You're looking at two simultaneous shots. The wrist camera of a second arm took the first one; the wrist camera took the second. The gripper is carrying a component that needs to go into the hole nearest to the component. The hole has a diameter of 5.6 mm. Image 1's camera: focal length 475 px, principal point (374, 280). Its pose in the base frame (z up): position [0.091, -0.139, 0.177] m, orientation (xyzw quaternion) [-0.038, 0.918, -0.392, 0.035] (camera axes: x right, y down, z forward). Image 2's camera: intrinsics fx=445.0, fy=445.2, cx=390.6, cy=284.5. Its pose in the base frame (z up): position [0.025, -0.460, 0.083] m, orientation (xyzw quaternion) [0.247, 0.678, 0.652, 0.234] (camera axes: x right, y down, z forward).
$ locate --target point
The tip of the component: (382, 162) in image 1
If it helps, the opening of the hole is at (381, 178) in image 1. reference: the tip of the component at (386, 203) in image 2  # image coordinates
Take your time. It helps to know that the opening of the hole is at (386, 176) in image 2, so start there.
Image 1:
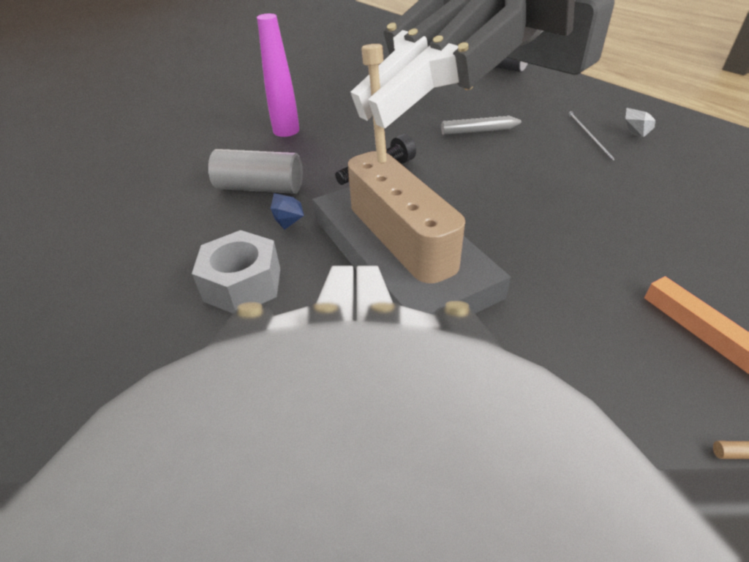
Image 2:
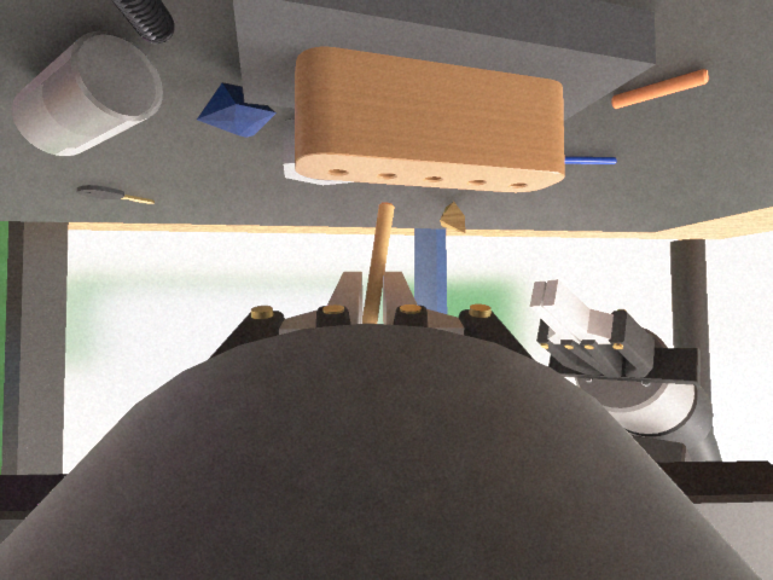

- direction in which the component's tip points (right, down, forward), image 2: [0.14, -0.99, 0.10]
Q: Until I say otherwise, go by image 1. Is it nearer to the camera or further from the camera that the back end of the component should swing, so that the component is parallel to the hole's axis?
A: nearer
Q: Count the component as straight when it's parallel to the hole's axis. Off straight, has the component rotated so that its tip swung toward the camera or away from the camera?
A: Toward the camera
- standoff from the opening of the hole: 8.9 mm
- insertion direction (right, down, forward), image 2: [-0.01, -1.00, 0.04]
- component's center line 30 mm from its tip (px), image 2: (372, 300)
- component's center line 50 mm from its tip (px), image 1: (372, 56)
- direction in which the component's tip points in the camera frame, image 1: [0.09, 0.81, 0.57]
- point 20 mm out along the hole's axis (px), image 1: (380, 142)
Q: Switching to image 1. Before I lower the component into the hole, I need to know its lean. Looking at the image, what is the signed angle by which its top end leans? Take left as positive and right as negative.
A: 3°
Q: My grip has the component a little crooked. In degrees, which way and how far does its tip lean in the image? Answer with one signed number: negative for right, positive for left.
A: -3°
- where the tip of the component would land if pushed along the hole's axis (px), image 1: (382, 177)
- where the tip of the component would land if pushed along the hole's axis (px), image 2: (386, 175)
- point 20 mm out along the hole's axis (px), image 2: (387, 240)
